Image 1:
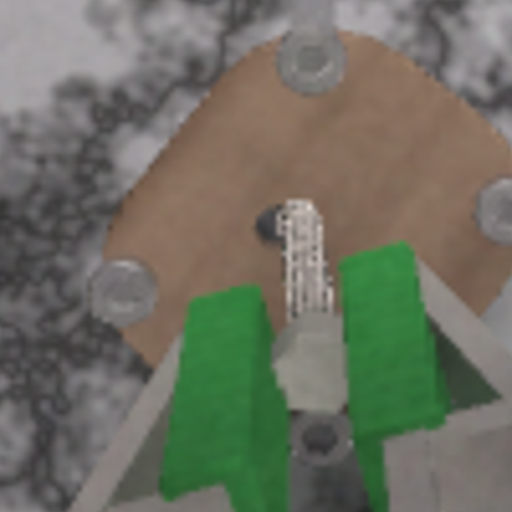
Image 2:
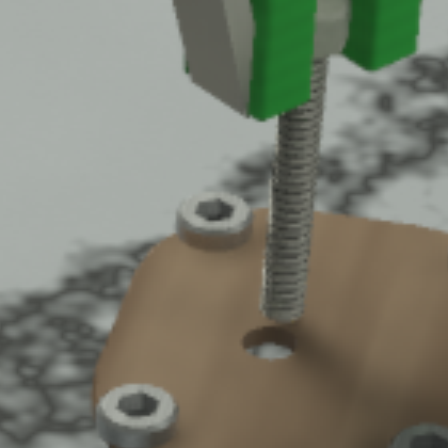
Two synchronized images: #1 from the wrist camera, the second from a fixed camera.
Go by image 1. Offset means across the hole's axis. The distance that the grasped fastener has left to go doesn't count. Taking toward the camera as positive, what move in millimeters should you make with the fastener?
-2.1 mm
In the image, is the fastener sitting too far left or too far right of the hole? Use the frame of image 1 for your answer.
Right
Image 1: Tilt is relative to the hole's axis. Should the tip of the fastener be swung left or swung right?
It should be swung right.
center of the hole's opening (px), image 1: (278, 228)
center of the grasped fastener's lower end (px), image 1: (298, 216)
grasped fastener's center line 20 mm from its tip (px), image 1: (310, 309)
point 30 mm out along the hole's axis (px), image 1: (264, 388)
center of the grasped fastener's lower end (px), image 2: (281, 310)
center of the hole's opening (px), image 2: (269, 342)
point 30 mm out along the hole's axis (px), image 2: (278, 48)
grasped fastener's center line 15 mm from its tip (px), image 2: (295, 162)
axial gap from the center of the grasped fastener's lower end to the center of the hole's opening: 1.6 mm
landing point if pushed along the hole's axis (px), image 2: (281, 325)
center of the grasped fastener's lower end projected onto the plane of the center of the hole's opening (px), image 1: (299, 210)
